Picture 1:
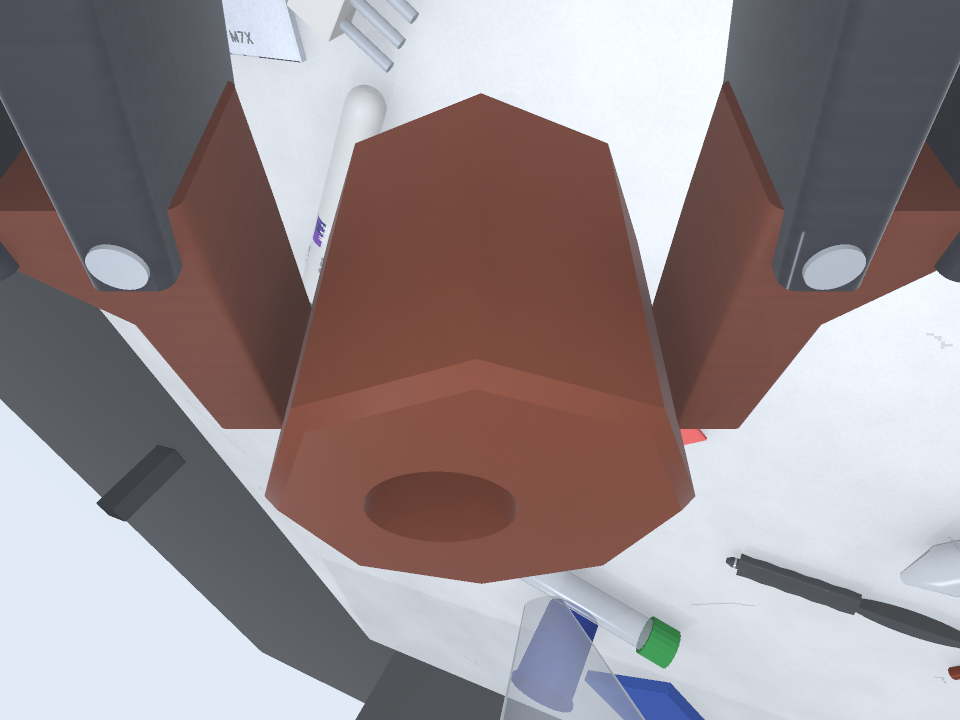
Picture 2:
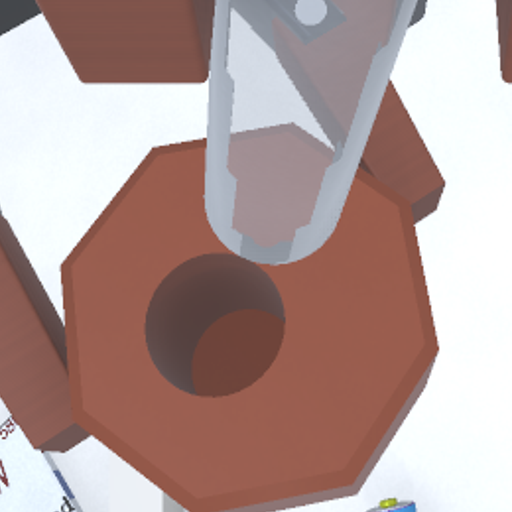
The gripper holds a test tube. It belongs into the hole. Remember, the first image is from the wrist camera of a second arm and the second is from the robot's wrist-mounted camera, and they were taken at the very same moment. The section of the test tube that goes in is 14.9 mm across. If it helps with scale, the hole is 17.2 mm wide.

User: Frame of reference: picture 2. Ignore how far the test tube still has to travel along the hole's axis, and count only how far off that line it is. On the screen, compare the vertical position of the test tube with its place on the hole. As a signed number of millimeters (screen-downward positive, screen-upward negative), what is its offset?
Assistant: -9 mm
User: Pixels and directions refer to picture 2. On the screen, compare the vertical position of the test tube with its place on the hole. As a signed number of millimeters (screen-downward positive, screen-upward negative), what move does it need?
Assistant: +9 mm
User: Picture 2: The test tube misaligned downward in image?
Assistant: No
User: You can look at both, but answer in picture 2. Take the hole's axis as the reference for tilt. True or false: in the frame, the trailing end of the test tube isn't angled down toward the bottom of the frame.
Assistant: True
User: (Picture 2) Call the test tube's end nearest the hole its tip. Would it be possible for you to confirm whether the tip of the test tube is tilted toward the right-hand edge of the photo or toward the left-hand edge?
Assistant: It is tilted toward the left-hand edge.
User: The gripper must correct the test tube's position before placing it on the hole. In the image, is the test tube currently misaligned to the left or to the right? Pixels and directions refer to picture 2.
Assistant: To the right
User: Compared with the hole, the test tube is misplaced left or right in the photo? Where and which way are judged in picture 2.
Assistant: Right
